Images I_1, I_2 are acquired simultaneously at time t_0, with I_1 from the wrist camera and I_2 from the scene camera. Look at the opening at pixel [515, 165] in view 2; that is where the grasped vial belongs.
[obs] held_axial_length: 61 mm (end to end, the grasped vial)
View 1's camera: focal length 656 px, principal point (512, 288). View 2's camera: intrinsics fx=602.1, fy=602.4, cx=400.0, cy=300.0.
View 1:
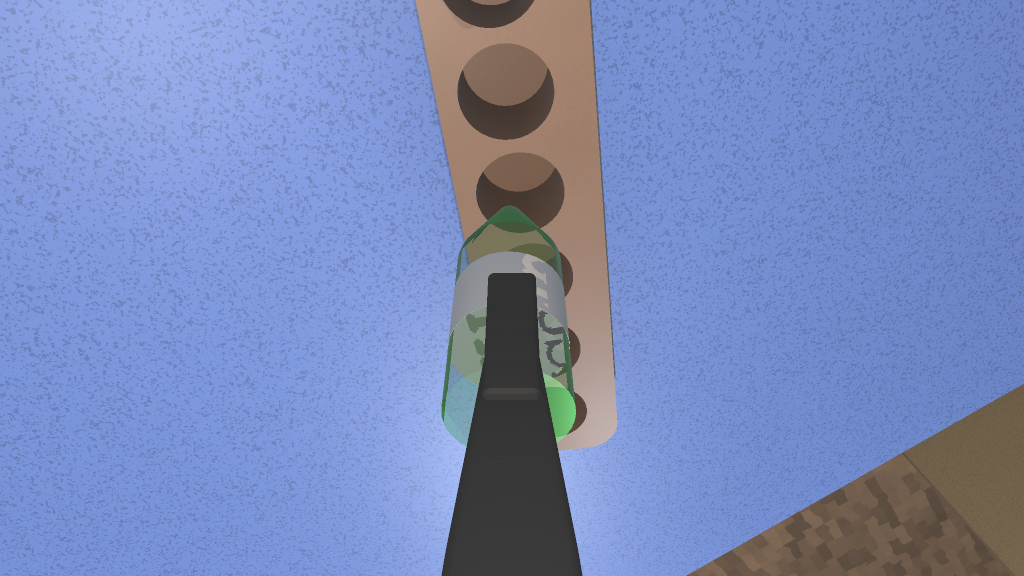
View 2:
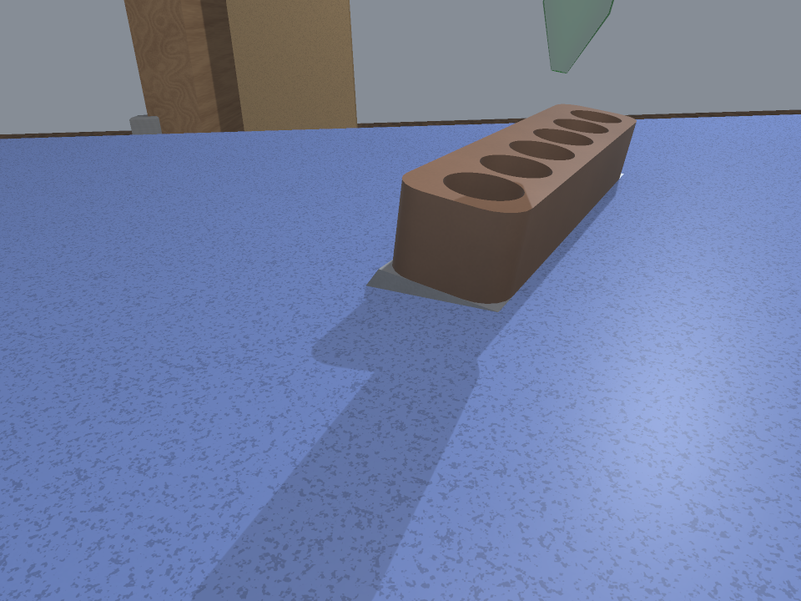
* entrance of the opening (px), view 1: (505, 93)
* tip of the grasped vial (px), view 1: (509, 215)
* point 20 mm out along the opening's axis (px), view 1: (506, 120)
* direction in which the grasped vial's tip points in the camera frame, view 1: [0.00, -0.62, 0.79]
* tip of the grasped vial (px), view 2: (558, 71)
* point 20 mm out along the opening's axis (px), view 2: (528, 105)
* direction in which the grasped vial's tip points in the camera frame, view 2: [-0.16, 0.88, 0.45]
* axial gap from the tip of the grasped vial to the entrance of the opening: 29 mm
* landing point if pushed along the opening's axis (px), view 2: (539, 156)
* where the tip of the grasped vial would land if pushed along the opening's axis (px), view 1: (508, 165)
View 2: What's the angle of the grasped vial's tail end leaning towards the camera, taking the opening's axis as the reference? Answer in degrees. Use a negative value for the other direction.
-3
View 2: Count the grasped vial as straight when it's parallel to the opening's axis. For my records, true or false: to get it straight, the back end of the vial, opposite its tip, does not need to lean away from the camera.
True
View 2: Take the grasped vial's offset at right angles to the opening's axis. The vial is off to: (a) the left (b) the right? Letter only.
b
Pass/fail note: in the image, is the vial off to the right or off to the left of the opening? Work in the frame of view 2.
Off to the right
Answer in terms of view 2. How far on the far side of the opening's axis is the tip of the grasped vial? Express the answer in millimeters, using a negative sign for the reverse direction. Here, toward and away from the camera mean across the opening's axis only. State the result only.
18
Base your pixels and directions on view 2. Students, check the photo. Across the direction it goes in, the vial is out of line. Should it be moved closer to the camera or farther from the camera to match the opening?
Closer
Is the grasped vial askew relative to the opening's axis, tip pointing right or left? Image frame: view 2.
left
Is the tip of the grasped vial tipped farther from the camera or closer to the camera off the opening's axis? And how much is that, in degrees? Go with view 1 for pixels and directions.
closer, 4°
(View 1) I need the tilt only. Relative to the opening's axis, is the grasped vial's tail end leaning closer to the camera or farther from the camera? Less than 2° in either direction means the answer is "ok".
farther
